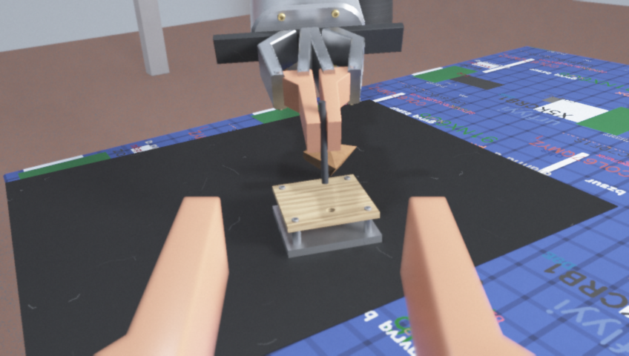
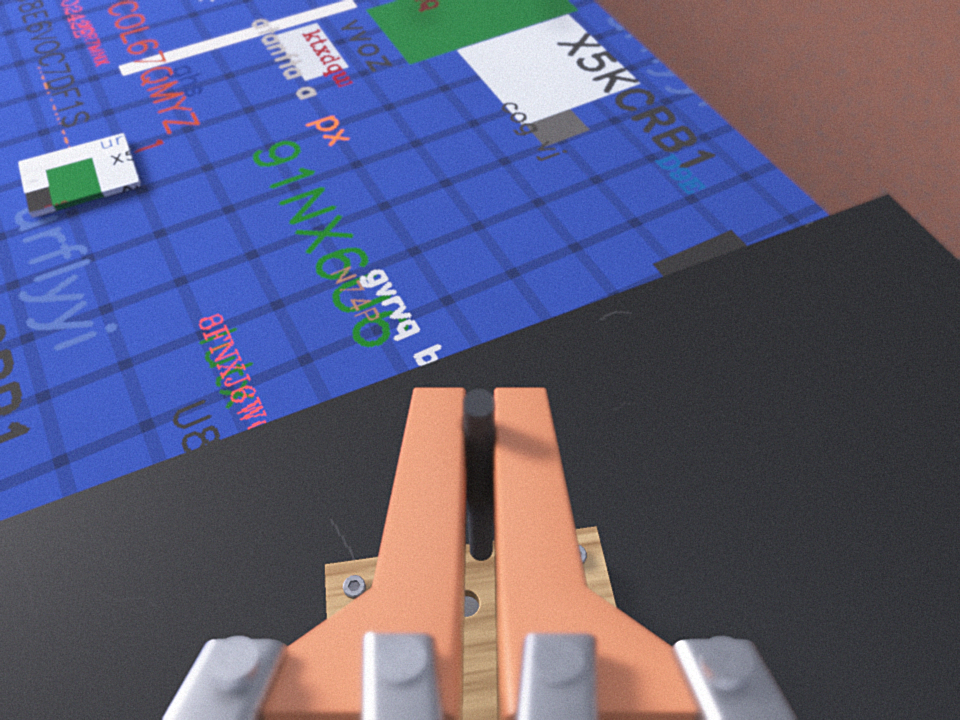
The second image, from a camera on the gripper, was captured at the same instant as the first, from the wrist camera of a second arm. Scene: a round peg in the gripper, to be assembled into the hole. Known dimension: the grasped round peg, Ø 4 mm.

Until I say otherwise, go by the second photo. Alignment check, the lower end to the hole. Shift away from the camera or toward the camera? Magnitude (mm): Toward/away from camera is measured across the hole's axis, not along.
3 mm toward
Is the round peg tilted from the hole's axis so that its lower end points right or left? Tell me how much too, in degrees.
0 degrees
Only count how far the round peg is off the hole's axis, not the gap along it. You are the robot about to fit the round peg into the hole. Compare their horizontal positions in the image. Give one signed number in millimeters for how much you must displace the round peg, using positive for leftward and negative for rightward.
+3 mm
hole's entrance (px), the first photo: (330, 209)
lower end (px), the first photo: (325, 182)
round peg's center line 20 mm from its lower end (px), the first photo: (323, 150)
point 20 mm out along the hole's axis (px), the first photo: (329, 179)
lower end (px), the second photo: (481, 549)
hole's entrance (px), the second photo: (466, 603)
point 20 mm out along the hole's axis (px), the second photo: (464, 564)
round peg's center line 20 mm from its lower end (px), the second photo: (480, 499)
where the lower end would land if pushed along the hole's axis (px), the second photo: (481, 588)
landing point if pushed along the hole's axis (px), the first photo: (326, 212)
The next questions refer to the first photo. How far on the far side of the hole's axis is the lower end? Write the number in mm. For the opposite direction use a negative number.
-3
